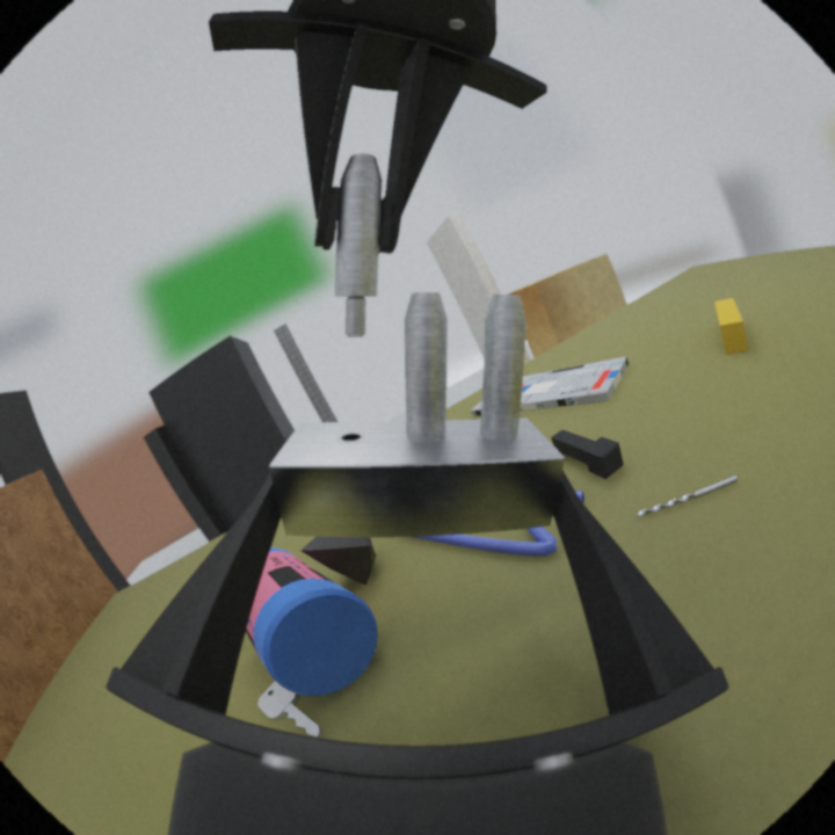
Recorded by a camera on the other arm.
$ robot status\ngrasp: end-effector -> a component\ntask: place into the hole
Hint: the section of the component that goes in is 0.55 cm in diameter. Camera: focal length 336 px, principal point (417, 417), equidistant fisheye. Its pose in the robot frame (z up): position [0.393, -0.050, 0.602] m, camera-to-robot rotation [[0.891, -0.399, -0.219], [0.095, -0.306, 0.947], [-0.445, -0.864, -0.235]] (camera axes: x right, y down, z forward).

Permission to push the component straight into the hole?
Not yet. Swing the component's tail end 3° to the left, pivoting on its tip. Move the component 3.0 mm to the left and 0.9 mm nearer to the camera. Then push it straight in.
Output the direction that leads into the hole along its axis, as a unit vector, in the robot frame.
[-0.44, 0.04, -0.90]
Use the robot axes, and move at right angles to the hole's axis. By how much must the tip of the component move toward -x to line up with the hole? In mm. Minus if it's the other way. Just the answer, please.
2.4
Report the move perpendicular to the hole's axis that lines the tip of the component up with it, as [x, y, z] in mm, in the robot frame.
[-2.4, -1.7, 1.1]
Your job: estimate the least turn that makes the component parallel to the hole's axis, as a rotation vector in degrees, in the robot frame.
[2, -2, -1]
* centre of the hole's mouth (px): (351, 437)
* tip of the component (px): (355, 337)
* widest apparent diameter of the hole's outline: 20 px
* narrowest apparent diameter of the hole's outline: 8 px
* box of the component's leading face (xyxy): [348, 336, 362, 337]
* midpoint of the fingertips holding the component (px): (354, 248)
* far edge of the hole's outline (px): (350, 433)
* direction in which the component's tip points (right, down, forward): [-0.04, 0.95, 0.32]
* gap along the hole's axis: 28.4 mm
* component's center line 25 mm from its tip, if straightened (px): (352, 244)
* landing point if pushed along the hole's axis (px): (361, 435)
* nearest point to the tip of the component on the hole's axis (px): (344, 338)
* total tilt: 3°
